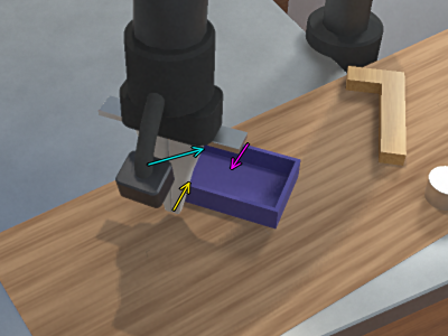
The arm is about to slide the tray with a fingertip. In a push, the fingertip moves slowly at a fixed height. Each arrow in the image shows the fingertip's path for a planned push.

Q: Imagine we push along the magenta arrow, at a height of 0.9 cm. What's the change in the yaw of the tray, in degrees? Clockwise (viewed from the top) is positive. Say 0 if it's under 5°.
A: 0
